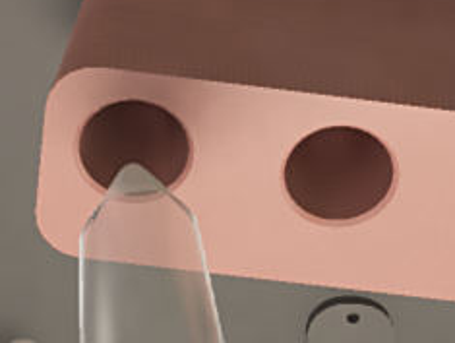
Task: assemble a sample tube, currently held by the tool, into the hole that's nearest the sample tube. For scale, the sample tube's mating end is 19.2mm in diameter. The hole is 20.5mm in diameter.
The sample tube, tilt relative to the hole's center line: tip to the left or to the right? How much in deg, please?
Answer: 10° left

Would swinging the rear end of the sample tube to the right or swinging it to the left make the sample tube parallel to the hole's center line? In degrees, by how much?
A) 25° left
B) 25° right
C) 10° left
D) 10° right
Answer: C

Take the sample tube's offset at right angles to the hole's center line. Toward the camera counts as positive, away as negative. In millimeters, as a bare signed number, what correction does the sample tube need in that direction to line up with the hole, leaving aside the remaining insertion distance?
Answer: 2

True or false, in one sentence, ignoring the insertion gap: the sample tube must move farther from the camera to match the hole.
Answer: False, it must not move farther from the camera.

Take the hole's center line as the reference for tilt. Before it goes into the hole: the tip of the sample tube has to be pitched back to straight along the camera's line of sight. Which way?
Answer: Toward the lens

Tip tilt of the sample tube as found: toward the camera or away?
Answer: As found, the tip is tilted 2° away from the camera.

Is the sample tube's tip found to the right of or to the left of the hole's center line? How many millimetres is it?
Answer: 0 mm

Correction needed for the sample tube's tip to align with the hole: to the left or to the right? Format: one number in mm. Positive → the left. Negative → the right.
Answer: 0

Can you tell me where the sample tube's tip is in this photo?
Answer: [132, 175]

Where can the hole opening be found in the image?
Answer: [133, 151]

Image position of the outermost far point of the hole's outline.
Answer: [126, 198]

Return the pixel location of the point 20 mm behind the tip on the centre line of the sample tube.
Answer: [141, 254]

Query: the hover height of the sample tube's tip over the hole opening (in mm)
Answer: 4

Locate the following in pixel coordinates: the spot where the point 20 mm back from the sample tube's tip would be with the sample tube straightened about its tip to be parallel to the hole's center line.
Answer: [119, 256]

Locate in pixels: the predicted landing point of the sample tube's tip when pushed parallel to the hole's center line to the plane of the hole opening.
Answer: [134, 160]
